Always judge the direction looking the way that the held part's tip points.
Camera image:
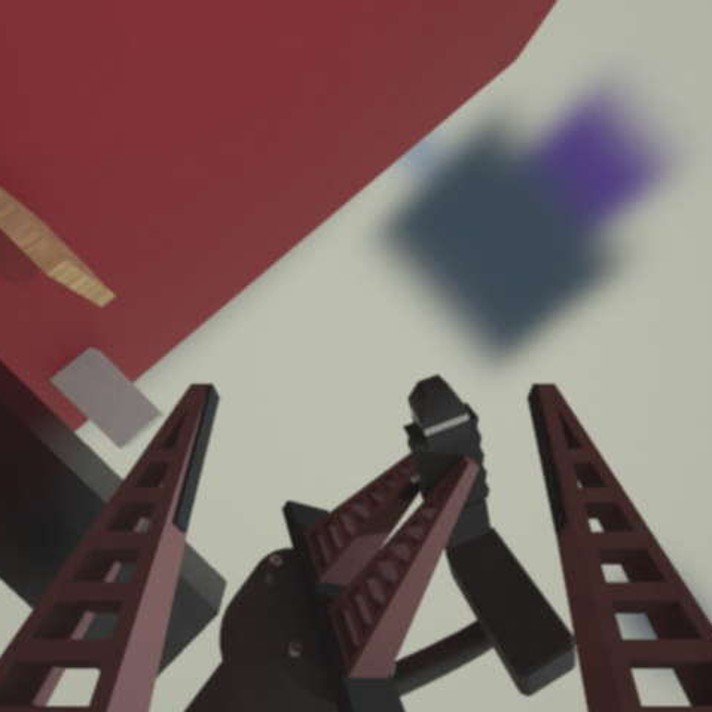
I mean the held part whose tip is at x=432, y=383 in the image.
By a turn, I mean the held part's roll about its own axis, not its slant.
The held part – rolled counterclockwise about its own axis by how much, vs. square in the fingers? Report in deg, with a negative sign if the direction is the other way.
5.0

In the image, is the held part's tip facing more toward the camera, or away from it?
toward
